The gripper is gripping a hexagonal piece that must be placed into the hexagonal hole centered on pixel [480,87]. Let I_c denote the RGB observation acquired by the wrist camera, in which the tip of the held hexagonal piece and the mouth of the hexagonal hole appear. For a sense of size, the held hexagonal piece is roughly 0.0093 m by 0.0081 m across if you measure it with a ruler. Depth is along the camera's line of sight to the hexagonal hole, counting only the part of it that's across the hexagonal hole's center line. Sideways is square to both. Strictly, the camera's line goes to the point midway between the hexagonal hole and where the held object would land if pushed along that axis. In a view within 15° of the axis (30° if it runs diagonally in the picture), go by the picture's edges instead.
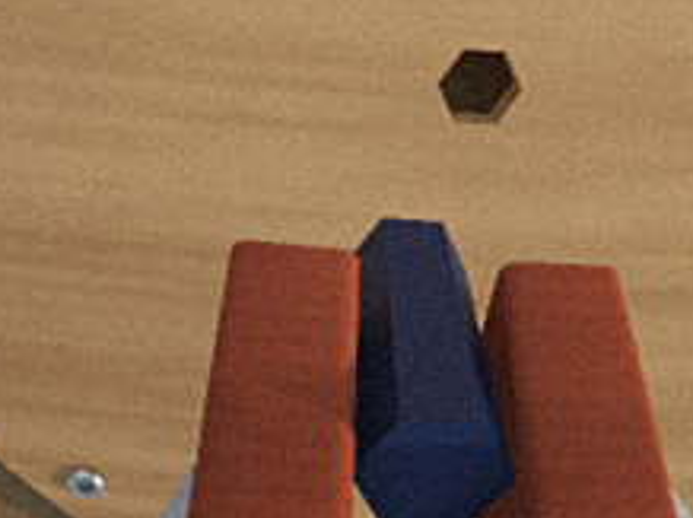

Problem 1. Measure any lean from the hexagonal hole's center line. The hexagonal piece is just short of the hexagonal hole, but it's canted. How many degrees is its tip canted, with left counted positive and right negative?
-4.4°
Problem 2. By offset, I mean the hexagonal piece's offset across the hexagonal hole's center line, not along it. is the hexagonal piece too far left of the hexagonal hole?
yes
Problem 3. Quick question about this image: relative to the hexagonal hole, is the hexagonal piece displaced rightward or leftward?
It's displaced leftward.
